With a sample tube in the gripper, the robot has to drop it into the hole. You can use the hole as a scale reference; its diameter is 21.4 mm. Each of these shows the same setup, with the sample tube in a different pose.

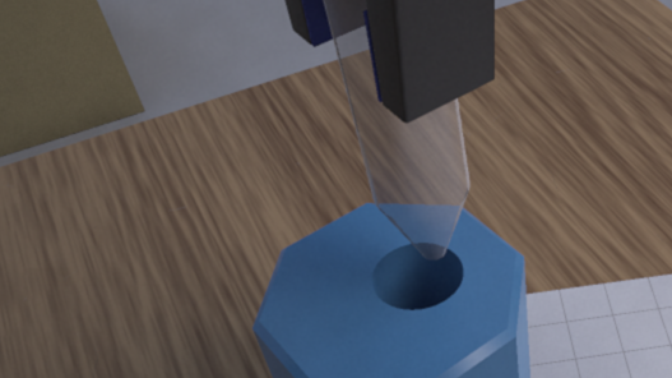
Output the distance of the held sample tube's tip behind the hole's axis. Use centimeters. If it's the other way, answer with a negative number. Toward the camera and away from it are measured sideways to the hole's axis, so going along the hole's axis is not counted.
-0.28
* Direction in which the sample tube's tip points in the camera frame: [0.05, 0.72, 0.70]
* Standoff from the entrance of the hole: 0.94 cm

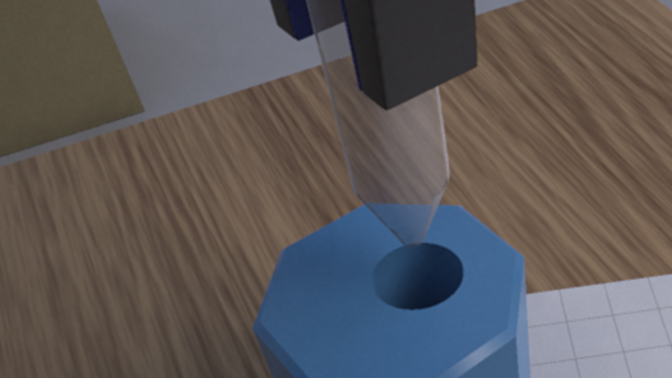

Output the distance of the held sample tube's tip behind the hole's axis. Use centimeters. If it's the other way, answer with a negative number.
0.00
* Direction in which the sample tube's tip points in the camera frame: [0.02, 0.69, 0.73]
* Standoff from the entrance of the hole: 1.18 cm

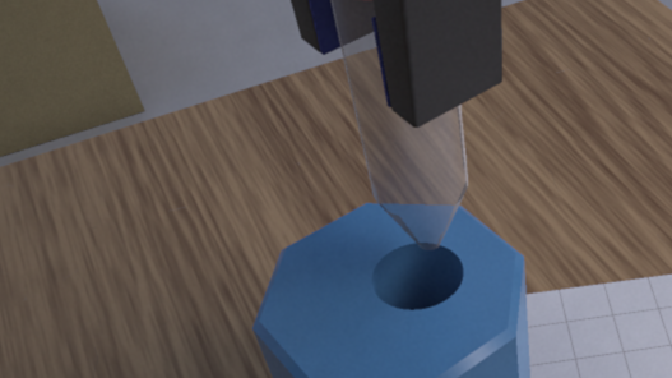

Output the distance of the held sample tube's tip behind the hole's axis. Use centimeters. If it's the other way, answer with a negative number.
0.15
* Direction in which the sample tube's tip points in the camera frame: [0.00, 0.66, 0.75]
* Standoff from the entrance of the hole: 0.84 cm

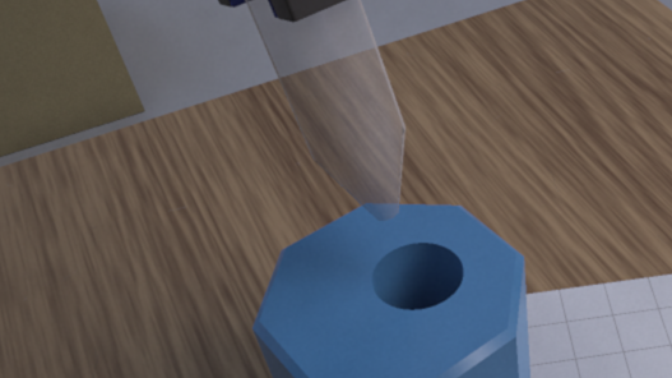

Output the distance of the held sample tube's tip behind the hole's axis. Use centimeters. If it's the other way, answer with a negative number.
0.38
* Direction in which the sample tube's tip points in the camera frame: [0.23, 0.81, 0.54]
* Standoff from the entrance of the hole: 1.68 cm

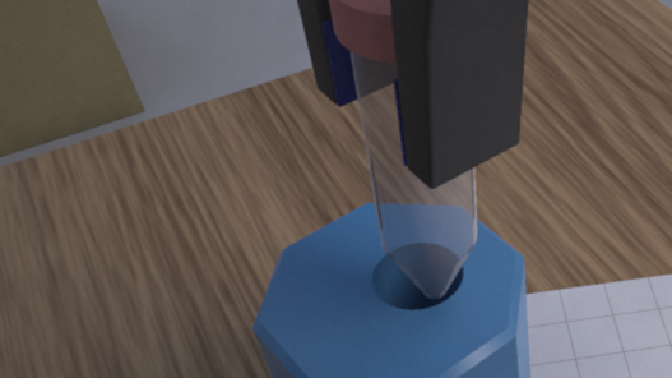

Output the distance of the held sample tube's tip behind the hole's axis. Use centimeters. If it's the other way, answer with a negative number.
-0.73
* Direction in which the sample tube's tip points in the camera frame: [-0.04, 0.67, 0.74]
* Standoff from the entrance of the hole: 0.18 cm
